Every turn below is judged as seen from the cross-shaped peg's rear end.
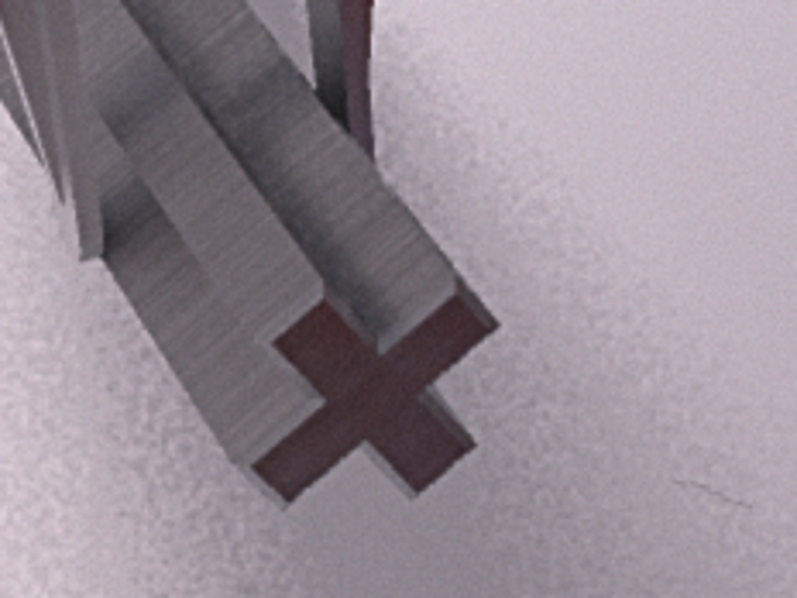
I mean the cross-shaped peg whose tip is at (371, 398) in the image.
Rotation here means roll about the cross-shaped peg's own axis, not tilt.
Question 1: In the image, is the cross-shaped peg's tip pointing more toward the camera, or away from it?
toward
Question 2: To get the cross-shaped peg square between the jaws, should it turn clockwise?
no
